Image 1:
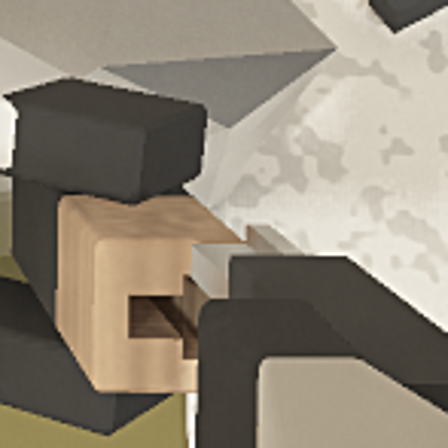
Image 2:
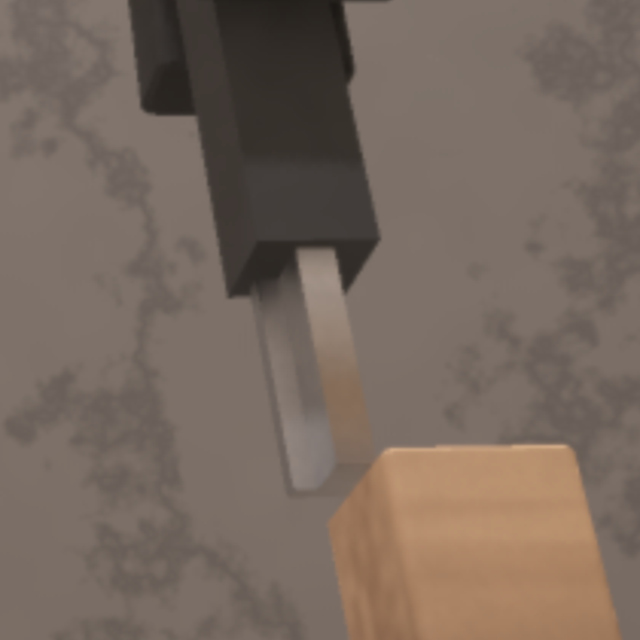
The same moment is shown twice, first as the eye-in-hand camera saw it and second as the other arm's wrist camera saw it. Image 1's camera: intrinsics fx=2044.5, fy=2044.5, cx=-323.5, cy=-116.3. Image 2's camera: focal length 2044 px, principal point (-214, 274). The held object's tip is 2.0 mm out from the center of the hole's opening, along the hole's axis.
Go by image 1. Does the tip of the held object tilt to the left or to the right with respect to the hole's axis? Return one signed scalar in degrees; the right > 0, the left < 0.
0
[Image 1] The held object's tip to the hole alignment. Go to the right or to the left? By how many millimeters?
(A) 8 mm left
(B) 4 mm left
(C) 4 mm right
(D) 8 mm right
B
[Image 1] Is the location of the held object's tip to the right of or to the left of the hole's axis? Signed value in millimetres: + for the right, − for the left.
4
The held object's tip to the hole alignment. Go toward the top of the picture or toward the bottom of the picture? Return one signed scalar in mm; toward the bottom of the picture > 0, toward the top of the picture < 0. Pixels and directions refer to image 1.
5
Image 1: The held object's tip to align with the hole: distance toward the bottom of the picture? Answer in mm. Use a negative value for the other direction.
5
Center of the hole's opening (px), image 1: (172, 317)
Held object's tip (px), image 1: (228, 260)
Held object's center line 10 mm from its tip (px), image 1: (263, 292)
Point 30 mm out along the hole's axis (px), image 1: (277, 441)
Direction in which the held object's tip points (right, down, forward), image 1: [0.01, -0.06, 1.00]
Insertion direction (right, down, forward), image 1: [0.01, -0.06, 1.00]
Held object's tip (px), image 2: (343, 480)
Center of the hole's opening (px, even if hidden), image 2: (445, 483)
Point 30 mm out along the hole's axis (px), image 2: (360, 95)
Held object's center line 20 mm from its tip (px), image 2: (292, 220)
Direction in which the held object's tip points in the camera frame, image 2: [0.05, 0.88, -0.48]
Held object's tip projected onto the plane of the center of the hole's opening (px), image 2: (348, 508)
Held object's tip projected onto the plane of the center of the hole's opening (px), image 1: (222, 254)
